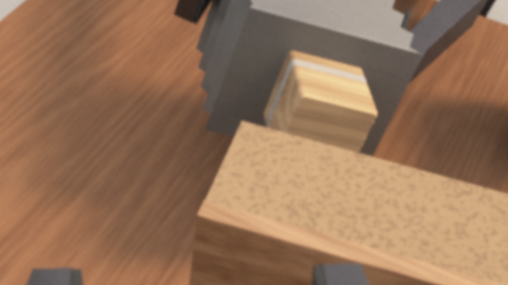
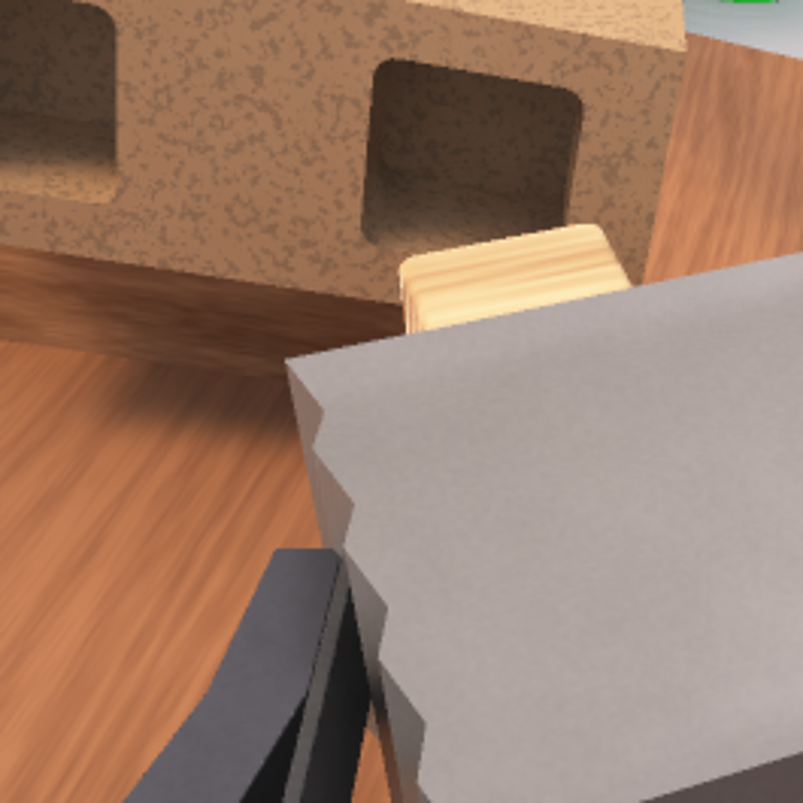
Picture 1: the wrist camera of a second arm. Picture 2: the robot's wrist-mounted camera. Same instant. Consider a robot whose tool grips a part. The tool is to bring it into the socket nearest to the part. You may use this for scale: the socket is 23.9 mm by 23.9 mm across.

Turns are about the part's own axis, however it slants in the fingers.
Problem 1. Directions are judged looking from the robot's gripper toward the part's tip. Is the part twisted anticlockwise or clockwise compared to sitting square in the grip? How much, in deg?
2° clockwise
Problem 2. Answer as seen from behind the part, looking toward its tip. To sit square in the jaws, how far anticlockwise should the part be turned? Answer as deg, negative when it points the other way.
2
